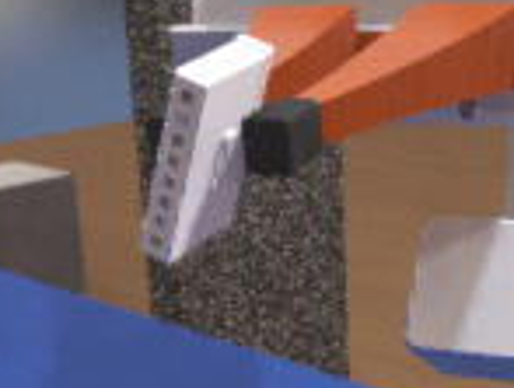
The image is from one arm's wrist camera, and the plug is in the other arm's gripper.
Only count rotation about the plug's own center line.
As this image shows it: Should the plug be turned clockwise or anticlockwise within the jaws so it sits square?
Anticlockwise

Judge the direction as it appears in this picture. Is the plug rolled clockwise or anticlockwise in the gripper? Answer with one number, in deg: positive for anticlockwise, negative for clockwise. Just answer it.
-22

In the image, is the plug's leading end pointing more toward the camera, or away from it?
Toward

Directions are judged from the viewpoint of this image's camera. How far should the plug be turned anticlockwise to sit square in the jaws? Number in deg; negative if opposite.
22

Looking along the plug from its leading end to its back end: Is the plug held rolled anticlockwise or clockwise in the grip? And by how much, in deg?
Clockwise, 22 deg
